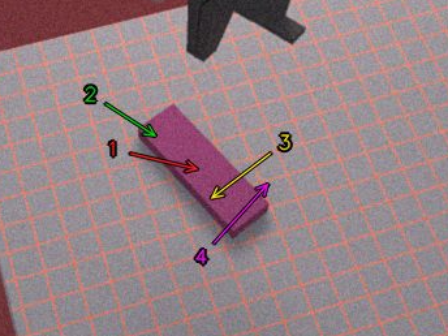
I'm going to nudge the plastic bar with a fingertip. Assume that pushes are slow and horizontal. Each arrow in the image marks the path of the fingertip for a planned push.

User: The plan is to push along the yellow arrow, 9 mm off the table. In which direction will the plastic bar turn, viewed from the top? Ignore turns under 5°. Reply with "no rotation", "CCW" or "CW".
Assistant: CW

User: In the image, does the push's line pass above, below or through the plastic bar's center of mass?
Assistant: Below it

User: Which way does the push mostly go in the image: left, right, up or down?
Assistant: left

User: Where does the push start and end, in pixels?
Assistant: From (270, 153) to (212, 197)
